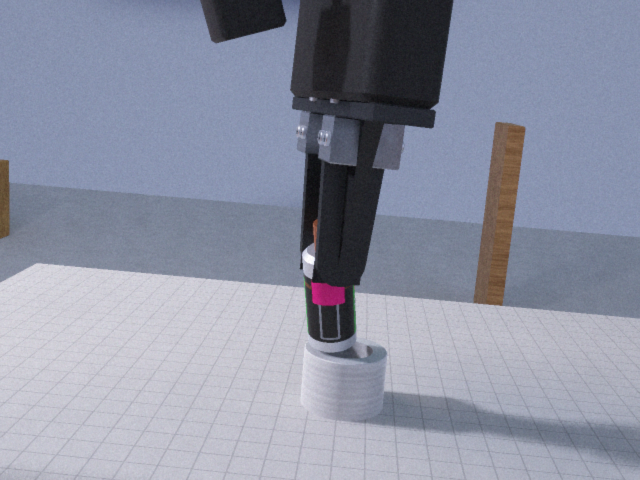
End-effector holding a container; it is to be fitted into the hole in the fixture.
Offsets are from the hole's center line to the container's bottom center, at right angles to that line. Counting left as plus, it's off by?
6 mm
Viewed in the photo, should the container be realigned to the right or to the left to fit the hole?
Right
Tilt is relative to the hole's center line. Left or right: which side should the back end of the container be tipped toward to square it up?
Right
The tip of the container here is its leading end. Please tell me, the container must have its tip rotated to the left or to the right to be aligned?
To the left.
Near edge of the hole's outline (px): [345, 358]
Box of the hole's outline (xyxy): [319, 339, 372, 358]
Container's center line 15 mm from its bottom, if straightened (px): [335, 308]
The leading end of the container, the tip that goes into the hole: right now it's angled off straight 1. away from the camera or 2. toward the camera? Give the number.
1
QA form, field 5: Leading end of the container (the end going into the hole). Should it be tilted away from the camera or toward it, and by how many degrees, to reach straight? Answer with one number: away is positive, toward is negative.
-16°
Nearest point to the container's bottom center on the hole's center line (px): [346, 342]
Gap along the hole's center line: 0.003 m
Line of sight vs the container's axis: 55°
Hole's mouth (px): [346, 348]
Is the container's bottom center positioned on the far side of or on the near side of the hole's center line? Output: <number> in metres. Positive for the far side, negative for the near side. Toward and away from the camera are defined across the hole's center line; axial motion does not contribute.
-0.002
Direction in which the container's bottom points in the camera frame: [0.05, 0.89, 0.45]
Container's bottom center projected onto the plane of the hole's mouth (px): [332, 348]
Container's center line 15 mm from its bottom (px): [331, 312]
